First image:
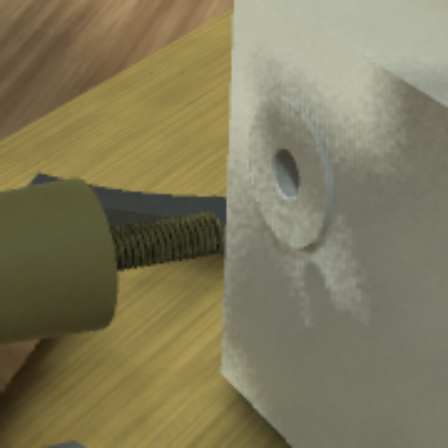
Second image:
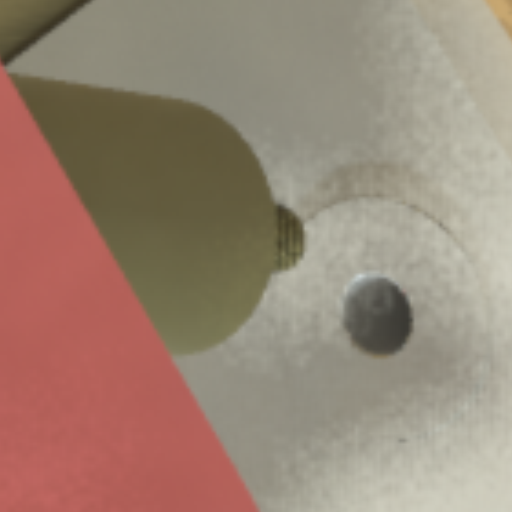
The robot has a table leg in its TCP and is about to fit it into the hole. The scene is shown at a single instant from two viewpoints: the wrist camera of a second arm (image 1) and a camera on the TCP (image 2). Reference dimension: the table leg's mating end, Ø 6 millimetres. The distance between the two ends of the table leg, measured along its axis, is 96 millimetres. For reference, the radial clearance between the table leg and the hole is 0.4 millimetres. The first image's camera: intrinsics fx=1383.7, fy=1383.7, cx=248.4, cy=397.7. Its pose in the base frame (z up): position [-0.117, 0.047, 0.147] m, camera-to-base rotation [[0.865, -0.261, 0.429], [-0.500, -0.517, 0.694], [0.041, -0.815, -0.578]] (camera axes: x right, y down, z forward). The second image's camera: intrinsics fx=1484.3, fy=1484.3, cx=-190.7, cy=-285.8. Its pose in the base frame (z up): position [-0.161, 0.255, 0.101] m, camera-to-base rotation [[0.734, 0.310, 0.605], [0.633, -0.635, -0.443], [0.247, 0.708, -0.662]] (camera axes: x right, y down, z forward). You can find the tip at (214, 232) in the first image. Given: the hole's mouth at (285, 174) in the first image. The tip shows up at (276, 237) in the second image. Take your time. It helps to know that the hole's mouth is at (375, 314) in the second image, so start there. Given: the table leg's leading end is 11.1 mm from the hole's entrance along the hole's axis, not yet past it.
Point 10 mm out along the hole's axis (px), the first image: (221, 188)
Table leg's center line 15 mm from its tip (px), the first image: (113, 250)
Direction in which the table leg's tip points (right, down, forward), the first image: [0.88, -0.20, 0.43]
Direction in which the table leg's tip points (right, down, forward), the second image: [0.70, 0.29, 0.65]
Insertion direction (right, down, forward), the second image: [0.73, 0.31, 0.60]
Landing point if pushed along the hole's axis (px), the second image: (340, 249)
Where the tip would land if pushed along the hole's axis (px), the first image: (283, 216)
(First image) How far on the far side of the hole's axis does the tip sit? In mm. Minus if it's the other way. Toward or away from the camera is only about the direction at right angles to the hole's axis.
3.2
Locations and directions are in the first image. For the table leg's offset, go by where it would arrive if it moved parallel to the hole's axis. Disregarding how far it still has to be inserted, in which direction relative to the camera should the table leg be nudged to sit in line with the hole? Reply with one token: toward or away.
toward
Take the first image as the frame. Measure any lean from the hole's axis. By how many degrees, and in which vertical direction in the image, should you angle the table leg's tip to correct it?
3° up
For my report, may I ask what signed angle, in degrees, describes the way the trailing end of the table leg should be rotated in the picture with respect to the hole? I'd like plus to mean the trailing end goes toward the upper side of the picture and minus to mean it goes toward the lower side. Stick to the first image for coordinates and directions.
-3°
